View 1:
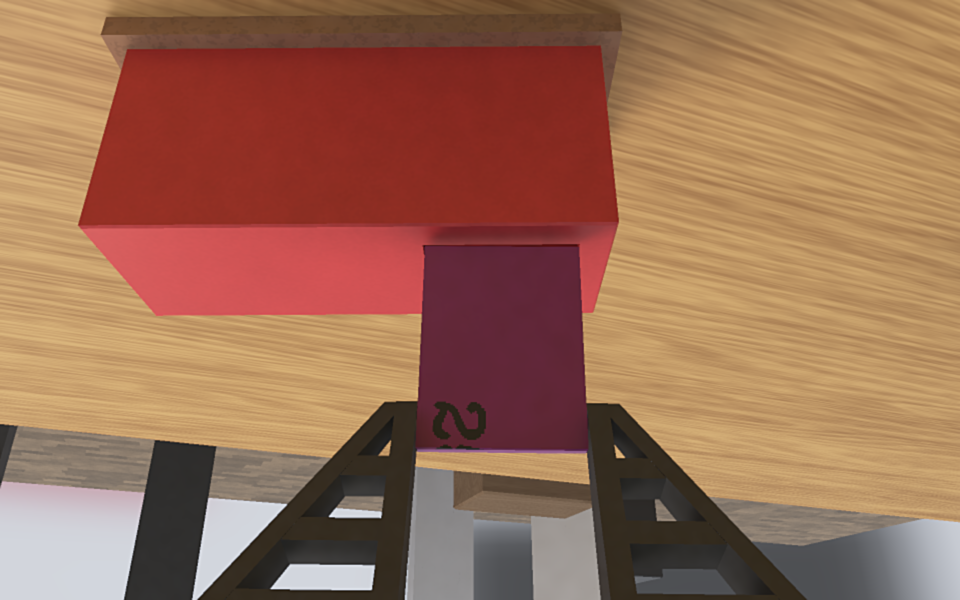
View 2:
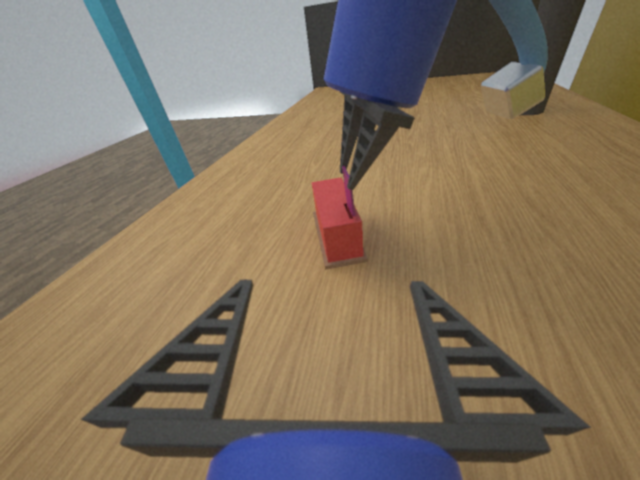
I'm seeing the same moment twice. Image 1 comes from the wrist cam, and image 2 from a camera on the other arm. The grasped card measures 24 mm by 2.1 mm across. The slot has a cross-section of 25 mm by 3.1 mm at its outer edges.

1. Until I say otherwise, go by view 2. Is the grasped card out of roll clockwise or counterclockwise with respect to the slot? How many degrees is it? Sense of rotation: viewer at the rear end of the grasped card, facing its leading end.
0°
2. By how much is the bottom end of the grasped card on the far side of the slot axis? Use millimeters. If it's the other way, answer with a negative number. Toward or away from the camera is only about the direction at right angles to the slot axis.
0
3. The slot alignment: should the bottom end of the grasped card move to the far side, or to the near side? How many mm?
0 mm
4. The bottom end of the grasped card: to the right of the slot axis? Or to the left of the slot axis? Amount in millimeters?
2 mm right
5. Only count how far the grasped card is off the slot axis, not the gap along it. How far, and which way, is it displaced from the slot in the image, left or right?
2 mm right
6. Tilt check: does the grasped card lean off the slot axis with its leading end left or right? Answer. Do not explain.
right
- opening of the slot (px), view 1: x=501, y=249
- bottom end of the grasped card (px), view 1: x=501, y=248
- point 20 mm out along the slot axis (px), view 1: x=503, y=365
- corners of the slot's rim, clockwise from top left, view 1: x=422, y=245, x=580, y=244, x=577, y=253, x=423, y=254
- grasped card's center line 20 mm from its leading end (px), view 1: x=501, y=369
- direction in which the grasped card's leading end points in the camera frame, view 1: [0.01, -0.91, 0.41]
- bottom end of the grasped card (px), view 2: x=350, y=209
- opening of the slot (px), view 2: x=348, y=210
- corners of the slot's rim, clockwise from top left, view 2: x=343, y=203, x=346, y=203, x=353, y=218, x=349, y=219
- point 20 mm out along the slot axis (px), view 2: x=346, y=188
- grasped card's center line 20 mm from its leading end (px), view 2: x=348, y=186
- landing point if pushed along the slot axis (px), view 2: x=351, y=210
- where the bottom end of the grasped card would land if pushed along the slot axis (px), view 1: x=501, y=241
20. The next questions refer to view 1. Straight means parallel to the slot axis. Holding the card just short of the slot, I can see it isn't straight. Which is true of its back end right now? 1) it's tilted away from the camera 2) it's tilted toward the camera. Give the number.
1
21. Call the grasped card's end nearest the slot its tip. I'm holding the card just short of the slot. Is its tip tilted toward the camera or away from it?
Toward the camera.
